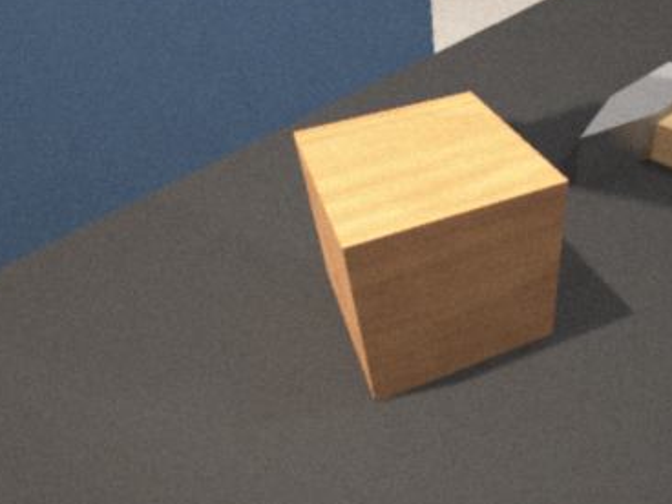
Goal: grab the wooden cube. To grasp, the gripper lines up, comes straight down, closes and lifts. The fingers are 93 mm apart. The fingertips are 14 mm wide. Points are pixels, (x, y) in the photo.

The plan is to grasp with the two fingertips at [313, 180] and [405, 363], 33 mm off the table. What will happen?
It's held firmly, and lifts cleanly.
